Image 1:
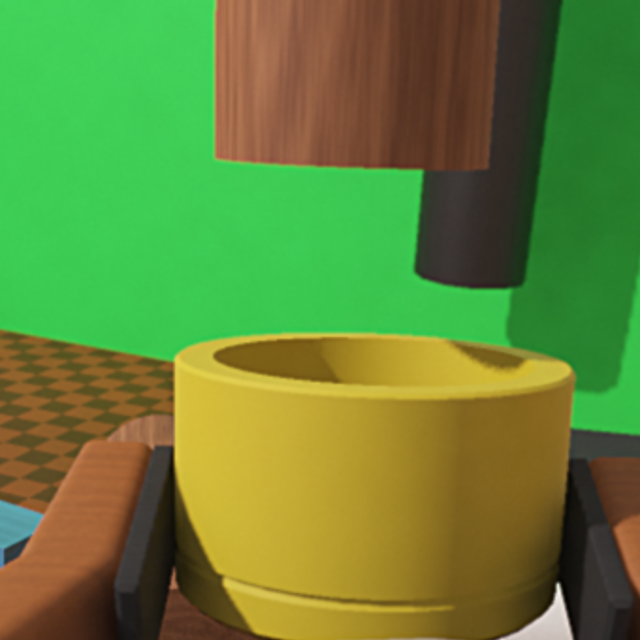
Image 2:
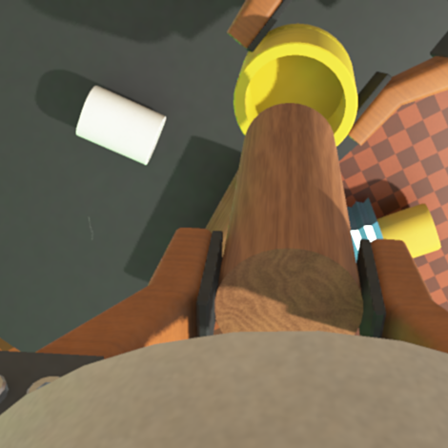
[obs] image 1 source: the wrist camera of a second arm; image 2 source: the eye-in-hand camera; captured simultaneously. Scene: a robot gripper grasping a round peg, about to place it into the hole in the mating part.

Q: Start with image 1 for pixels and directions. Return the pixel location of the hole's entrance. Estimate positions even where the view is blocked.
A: (374, 358)
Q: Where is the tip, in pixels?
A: (351, 162)
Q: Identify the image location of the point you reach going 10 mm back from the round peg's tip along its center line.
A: (355, 57)
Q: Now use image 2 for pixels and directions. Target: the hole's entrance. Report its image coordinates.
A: (295, 105)
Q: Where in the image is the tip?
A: (289, 147)
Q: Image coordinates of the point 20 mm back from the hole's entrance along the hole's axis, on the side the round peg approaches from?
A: (293, 130)
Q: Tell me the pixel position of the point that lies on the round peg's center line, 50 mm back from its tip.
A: (289, 233)
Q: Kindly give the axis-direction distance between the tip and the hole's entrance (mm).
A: 19.0 mm
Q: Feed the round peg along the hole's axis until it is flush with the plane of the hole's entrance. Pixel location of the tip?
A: (291, 122)
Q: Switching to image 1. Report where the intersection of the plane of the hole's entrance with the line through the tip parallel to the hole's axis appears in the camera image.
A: (344, 350)
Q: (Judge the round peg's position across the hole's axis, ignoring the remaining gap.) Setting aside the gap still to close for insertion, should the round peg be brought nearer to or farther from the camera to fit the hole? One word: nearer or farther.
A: nearer
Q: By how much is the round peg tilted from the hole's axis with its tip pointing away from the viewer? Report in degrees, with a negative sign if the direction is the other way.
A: 3
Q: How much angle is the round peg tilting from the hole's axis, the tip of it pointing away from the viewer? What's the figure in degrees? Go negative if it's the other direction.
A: 3
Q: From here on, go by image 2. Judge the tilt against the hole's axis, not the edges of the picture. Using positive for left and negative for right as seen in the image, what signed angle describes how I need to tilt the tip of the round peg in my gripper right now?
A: -2°
